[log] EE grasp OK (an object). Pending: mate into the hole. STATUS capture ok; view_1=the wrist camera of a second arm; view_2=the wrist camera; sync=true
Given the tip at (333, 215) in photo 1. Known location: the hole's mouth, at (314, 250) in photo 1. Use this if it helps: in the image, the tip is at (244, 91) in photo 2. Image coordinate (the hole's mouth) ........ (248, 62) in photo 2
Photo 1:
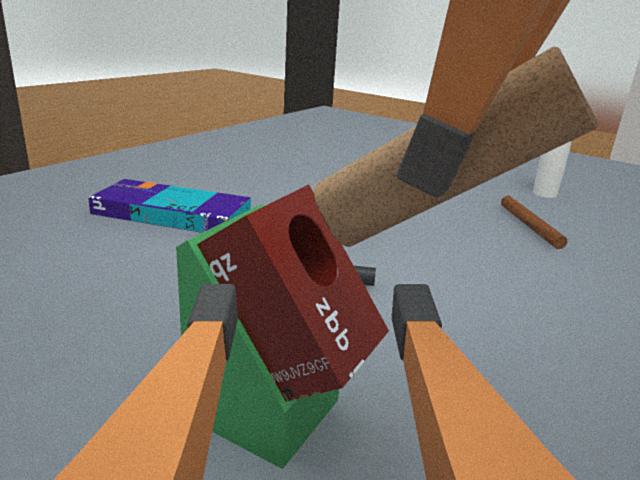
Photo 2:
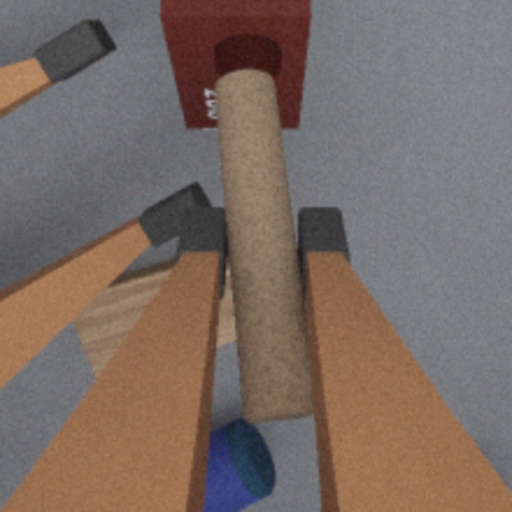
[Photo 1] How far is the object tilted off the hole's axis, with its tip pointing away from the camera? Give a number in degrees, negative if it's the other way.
-6

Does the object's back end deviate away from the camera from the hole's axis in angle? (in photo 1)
Yes

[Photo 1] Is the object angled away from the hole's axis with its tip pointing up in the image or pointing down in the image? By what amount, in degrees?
Down, 1 degree

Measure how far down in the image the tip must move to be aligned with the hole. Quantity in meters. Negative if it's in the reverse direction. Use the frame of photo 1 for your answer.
0.007

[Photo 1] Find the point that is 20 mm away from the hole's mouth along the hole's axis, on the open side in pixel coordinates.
(364, 226)

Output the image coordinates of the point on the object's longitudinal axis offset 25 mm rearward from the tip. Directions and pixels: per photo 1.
(404, 177)

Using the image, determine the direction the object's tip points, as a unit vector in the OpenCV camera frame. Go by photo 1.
[-0.77, 0.40, 0.51]

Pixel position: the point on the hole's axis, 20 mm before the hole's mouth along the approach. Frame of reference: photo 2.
(247, 132)

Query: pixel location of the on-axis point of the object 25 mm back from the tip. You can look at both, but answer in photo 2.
(255, 189)

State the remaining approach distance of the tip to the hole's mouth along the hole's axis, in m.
0.013 m

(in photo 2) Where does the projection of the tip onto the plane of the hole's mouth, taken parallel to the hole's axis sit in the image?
(245, 46)

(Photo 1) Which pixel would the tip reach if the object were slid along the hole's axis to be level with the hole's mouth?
(302, 230)

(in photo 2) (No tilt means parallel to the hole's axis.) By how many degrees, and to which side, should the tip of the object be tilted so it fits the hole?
6° to the right

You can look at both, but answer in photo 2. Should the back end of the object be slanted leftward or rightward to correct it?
It should be slanted leftward.

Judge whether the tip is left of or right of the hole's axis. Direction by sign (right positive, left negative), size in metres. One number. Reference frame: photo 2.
-0.001

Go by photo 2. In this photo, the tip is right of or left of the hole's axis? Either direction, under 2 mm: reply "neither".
neither
